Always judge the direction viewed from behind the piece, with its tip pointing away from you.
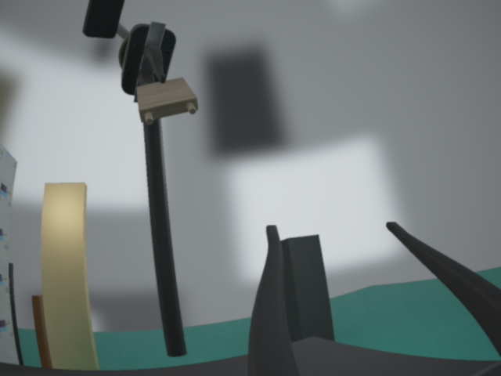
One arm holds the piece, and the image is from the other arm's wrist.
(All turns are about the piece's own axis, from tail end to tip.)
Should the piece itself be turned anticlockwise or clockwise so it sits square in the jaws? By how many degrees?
Anticlockwise, 22°
